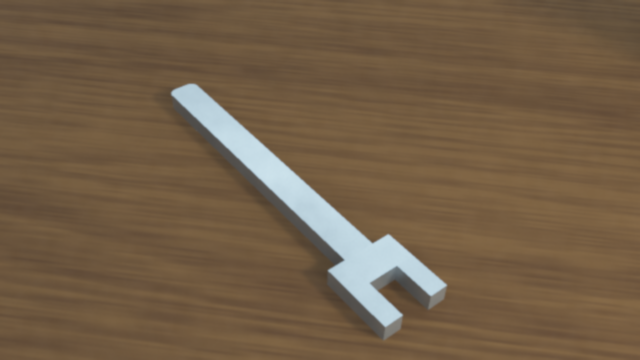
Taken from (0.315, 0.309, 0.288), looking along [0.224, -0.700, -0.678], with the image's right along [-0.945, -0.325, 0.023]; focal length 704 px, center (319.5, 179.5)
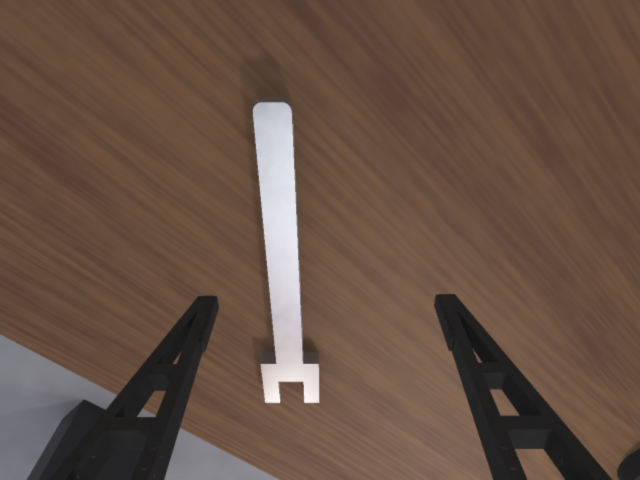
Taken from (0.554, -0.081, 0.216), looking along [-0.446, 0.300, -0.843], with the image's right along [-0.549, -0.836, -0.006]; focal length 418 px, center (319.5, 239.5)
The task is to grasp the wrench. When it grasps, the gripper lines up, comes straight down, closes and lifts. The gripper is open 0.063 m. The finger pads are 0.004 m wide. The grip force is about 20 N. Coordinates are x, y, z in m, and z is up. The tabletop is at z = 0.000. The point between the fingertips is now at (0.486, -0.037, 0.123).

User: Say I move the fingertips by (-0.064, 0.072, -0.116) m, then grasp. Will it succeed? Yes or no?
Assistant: Yes

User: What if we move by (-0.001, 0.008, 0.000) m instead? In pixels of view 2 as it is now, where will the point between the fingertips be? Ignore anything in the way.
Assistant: (306, 314)

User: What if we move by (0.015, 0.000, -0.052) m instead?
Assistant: (303, 184)

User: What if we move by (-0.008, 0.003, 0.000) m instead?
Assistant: (333, 321)

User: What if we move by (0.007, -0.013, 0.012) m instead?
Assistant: (355, 292)
